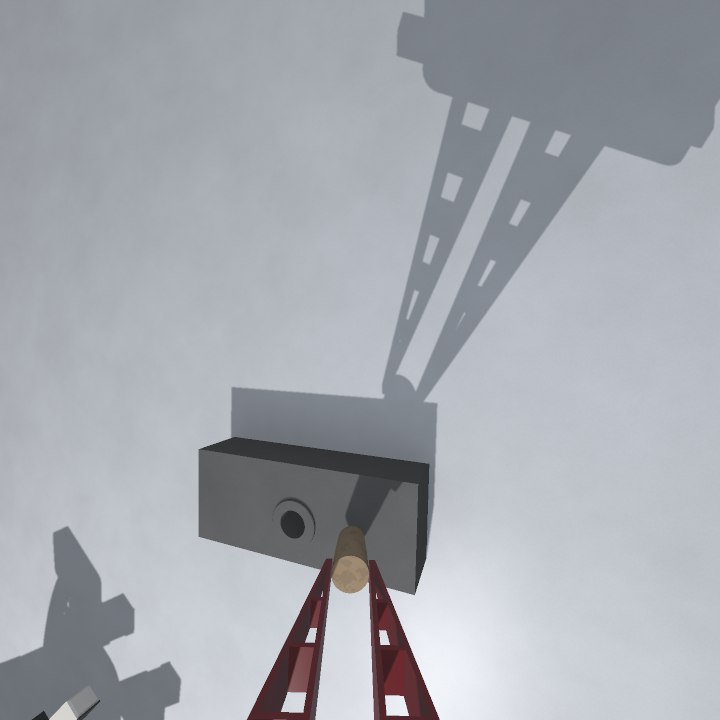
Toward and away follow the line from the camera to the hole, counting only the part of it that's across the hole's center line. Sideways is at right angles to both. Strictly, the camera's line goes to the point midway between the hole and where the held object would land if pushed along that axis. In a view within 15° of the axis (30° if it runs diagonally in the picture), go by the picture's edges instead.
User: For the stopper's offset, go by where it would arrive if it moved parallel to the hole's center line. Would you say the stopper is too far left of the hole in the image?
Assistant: No
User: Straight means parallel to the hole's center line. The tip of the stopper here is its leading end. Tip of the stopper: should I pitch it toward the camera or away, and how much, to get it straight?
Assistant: Toward, 15°
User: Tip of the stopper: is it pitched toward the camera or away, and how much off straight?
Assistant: Away, 15°
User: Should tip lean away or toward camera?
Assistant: toward
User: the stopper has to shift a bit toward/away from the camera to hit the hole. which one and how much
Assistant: away, 24 mm
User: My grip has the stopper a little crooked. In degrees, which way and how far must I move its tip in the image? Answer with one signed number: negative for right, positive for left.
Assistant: -15°
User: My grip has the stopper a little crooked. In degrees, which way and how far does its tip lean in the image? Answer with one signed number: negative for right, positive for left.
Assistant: 15°
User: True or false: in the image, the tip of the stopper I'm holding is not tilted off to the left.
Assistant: False
